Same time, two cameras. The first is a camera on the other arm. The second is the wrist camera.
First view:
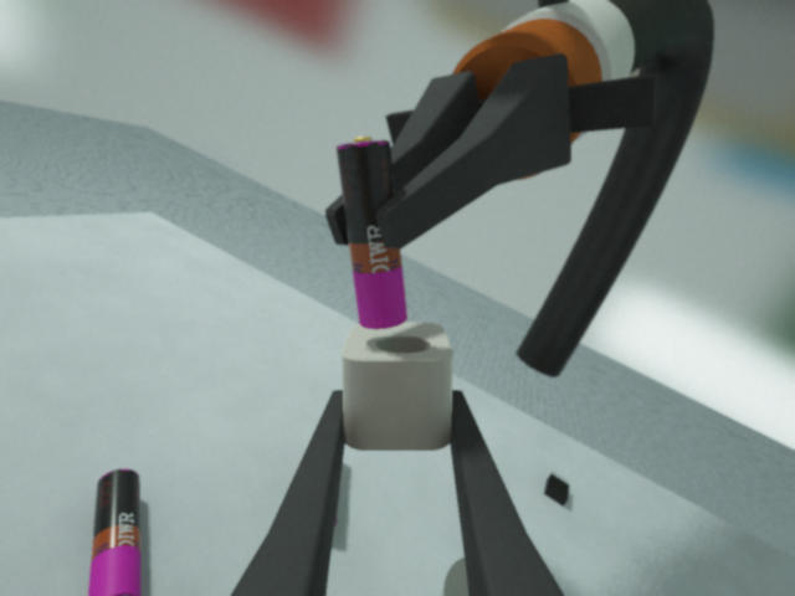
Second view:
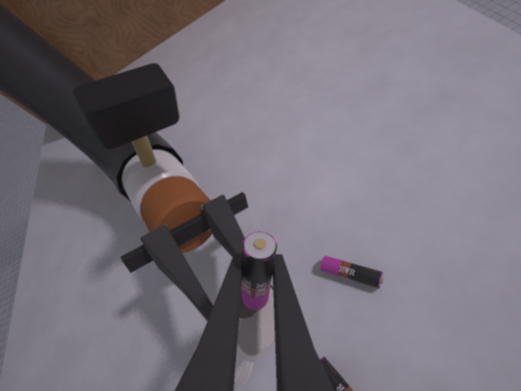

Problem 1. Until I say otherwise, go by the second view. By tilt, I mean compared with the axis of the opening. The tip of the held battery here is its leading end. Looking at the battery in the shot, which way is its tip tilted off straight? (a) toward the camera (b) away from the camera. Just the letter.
a
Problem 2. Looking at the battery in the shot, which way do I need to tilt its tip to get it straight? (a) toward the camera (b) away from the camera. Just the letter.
b
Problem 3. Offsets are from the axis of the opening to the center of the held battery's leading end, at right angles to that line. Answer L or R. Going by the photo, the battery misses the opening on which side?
R
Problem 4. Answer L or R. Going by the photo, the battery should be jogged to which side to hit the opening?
L
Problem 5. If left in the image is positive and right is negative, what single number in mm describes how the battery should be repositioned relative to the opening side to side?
+6.3 mm
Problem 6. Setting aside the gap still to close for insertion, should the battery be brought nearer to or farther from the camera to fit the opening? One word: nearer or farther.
nearer
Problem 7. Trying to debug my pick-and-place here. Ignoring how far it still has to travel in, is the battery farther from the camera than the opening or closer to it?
Farther
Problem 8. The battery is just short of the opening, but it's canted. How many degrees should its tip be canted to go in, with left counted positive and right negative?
-3°
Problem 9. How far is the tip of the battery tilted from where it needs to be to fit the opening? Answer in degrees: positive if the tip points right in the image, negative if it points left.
-3°
